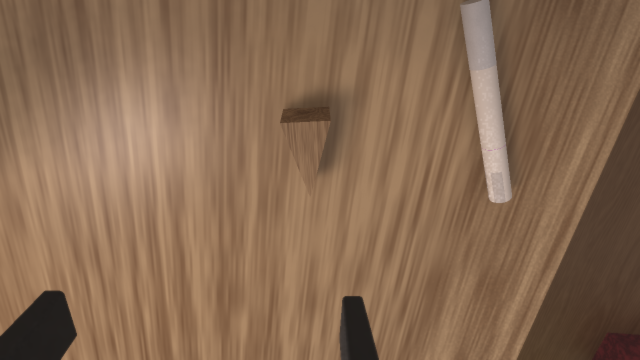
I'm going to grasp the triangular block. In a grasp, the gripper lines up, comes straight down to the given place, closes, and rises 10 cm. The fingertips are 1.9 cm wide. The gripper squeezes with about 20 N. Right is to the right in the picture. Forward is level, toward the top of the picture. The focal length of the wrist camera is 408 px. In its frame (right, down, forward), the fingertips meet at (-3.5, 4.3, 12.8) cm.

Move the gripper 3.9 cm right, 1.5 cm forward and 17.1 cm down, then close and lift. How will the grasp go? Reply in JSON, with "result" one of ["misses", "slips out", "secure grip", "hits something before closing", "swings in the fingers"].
{"result": "secure grip"}

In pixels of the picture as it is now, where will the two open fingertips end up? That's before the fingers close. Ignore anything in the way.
(259, 109) and (384, 113)
